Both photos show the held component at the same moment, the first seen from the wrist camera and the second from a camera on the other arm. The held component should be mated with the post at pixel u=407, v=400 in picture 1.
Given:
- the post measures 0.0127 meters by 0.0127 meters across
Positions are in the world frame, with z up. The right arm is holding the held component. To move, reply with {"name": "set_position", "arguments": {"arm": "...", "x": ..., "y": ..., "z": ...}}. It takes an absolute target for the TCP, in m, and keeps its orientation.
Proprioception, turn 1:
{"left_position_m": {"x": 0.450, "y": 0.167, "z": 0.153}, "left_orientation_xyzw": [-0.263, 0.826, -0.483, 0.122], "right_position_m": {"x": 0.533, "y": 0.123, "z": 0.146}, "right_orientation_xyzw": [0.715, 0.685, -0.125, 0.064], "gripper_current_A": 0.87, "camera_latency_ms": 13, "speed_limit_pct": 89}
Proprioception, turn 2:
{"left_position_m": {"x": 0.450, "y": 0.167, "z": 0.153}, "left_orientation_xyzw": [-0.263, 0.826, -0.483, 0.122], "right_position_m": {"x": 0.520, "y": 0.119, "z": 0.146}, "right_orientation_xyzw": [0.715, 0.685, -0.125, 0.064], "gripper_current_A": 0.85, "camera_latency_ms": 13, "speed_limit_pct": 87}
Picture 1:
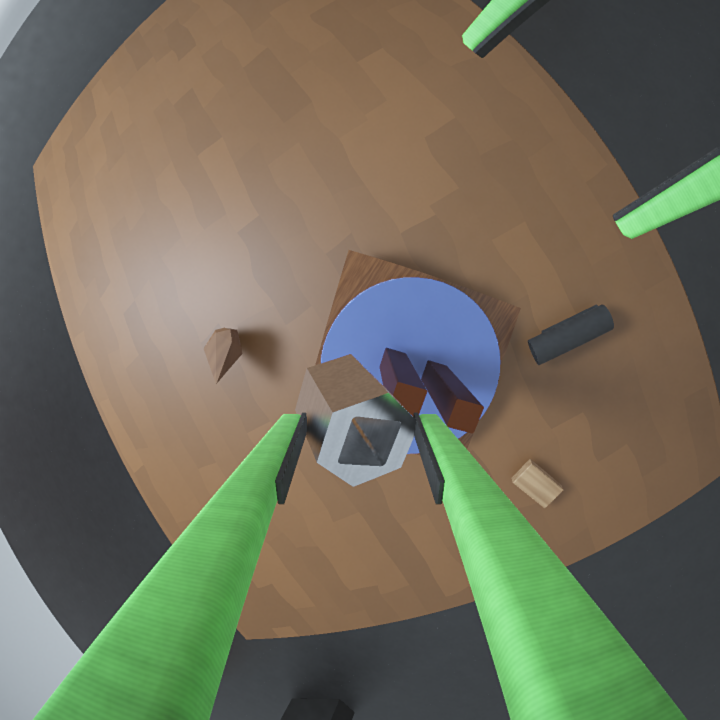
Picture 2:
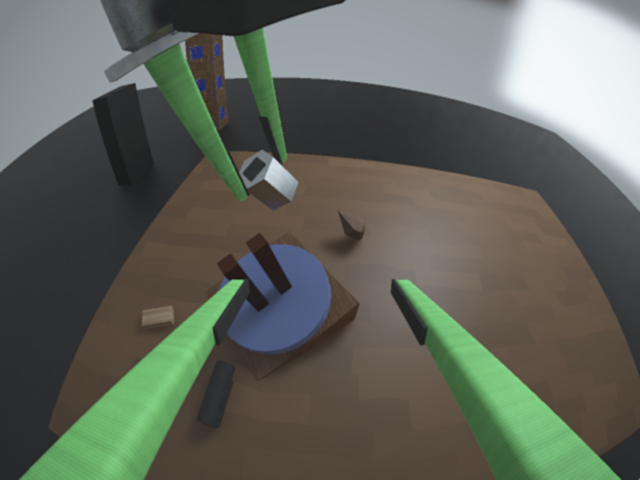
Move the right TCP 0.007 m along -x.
{"name": "set_position", "arguments": {"arm": "right", "x": 0.513, "y": 0.119, "z": 0.146}}
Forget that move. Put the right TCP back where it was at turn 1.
{"name": "set_position", "arguments": {"arm": "right", "x": 0.533, "y": 0.123, "z": 0.146}}
